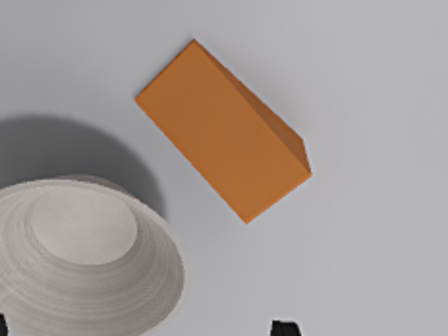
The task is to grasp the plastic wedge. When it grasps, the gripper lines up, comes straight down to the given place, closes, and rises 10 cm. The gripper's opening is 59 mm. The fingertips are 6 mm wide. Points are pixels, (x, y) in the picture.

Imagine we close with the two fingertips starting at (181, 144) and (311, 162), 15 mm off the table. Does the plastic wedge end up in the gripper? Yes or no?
No
